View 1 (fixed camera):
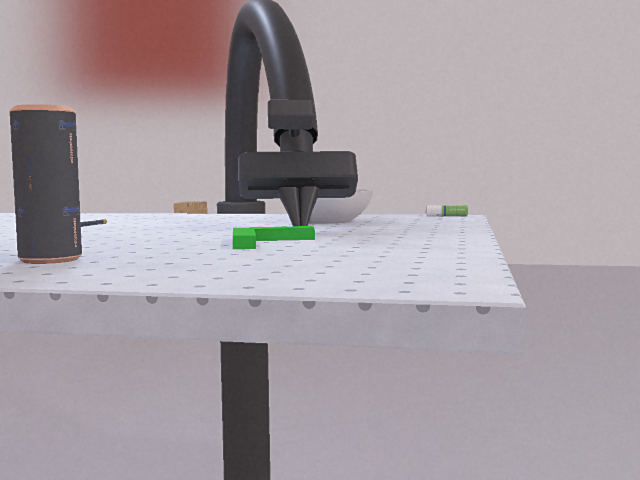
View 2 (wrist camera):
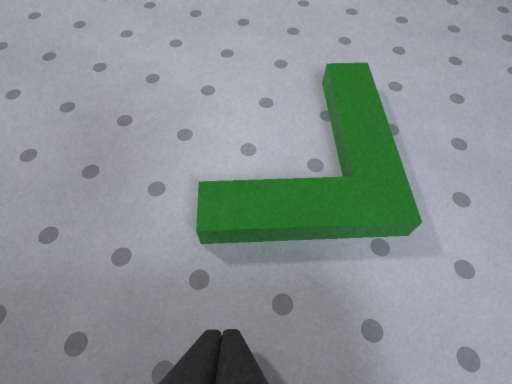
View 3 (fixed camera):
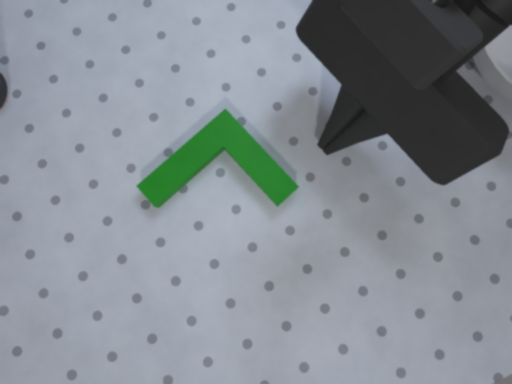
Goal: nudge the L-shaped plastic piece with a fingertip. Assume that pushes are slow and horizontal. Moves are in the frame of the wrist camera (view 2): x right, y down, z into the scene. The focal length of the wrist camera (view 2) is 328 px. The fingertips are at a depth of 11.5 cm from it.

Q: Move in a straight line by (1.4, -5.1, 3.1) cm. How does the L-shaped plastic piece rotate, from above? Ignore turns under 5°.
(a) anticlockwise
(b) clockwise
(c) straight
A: b
